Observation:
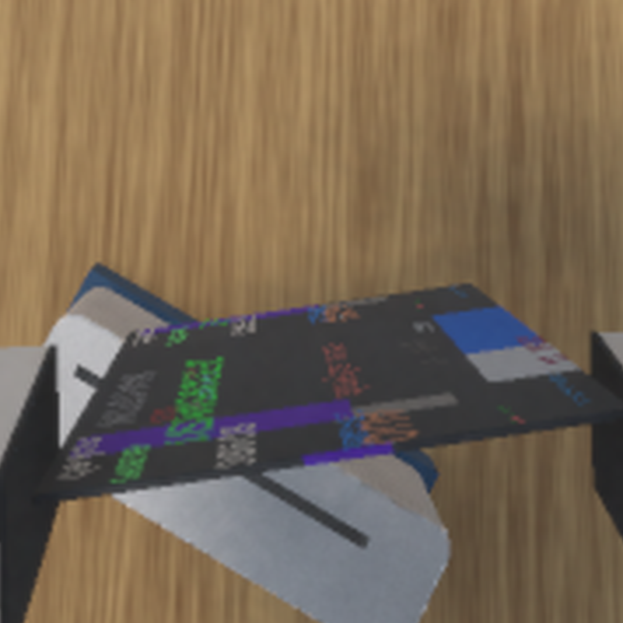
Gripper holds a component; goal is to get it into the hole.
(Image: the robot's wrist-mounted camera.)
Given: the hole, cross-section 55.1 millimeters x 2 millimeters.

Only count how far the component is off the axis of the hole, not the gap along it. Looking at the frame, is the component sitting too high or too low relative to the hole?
Too high
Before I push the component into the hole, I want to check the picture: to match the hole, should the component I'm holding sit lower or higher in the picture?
lower
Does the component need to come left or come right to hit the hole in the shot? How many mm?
Left, 13.1 mm
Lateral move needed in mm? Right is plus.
-13.1 mm
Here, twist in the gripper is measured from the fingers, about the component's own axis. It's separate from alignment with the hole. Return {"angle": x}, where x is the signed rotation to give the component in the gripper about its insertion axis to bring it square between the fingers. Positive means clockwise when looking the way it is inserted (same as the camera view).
{"angle": 6}
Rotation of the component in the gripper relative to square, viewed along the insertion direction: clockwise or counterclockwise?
Counterclockwise
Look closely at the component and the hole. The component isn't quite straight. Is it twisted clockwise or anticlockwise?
anticlockwise
